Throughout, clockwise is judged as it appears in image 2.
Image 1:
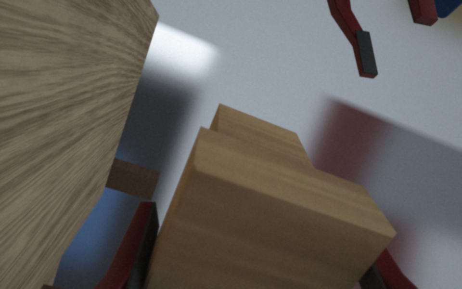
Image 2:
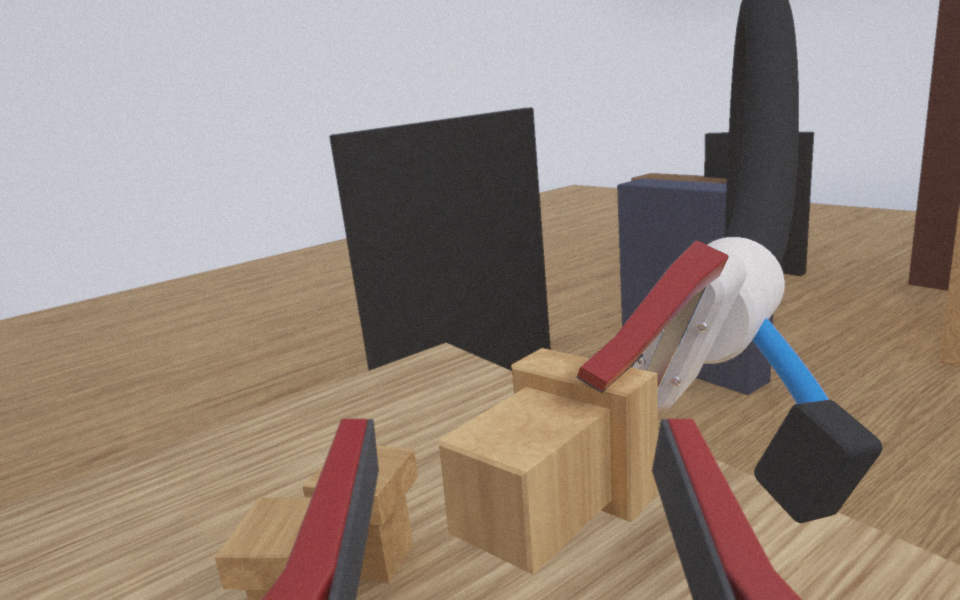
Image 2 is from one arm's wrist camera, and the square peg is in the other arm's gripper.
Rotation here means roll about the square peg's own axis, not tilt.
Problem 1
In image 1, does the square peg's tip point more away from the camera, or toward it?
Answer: away
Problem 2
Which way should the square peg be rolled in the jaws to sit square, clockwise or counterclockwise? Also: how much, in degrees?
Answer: 22 degrees clockwise
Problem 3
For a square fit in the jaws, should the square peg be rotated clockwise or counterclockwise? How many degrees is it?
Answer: 22 degrees clockwise
